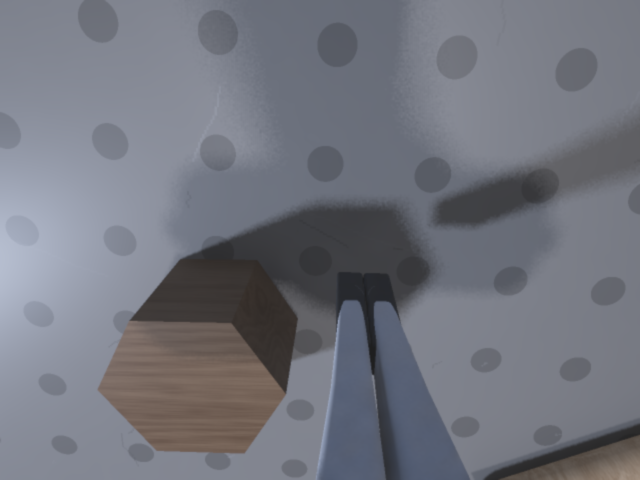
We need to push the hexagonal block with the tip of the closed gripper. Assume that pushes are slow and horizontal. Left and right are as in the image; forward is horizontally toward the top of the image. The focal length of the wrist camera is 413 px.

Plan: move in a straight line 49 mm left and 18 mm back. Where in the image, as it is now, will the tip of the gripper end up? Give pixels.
(213, 329)

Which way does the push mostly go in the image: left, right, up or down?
left

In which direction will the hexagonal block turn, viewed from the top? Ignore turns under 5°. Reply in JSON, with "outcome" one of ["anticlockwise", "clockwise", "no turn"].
{"outcome": "anticlockwise"}

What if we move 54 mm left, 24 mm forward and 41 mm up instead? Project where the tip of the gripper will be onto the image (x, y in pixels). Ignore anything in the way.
(110, 274)

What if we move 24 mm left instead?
(284, 284)

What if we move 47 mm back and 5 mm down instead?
(356, 392)

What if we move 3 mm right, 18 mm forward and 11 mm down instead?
(373, 220)

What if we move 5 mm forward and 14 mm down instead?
(360, 251)
